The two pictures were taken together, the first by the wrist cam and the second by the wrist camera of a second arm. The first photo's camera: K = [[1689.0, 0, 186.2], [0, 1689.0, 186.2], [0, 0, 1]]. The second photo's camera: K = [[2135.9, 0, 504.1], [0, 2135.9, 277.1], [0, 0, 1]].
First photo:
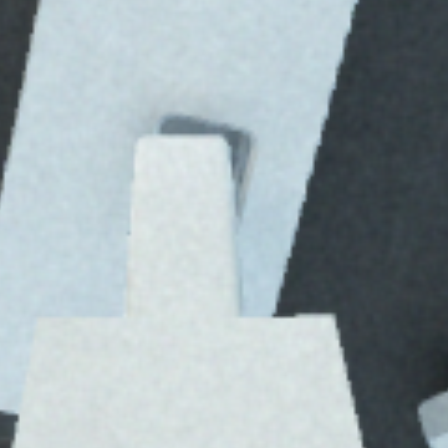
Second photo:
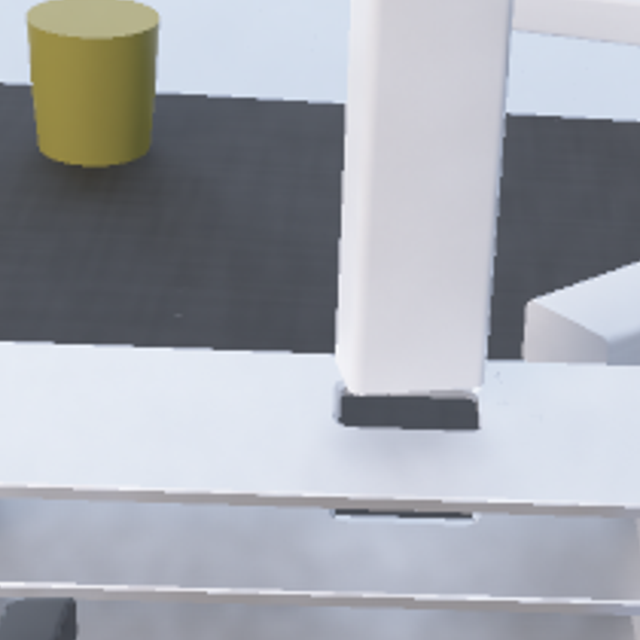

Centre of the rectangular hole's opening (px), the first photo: (192, 195)
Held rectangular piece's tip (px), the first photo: (182, 205)
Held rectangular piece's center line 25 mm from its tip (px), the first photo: (183, 268)
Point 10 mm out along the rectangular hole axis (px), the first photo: (193, 218)
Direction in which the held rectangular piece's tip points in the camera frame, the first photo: [-0.01, -0.33, 0.94]
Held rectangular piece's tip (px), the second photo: (409, 371)
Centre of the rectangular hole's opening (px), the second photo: (409, 404)
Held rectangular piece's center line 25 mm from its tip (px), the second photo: (418, 226)
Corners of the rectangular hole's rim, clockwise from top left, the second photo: (340, 380), (477, 385), (481, 428), (338, 423)
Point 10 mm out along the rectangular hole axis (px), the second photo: (413, 348)
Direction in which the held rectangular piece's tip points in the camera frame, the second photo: [-0.07, 0.91, 0.42]
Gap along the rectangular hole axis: 6.9 mm
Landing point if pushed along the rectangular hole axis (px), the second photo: (407, 409)
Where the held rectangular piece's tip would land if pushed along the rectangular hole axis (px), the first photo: (182, 190)
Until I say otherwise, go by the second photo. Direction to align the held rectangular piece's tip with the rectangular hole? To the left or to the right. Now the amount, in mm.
0.3 mm right
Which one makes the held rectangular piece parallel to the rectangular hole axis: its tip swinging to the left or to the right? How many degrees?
0 degrees
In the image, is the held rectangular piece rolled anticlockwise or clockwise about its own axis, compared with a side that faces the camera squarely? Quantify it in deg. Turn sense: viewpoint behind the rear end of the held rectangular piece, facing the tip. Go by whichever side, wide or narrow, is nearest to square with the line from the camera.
15 degrees anticlockwise
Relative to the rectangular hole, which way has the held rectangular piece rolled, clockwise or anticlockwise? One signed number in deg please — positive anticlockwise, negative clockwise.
13
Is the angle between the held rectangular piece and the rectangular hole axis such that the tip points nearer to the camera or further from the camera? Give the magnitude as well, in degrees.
0 degrees
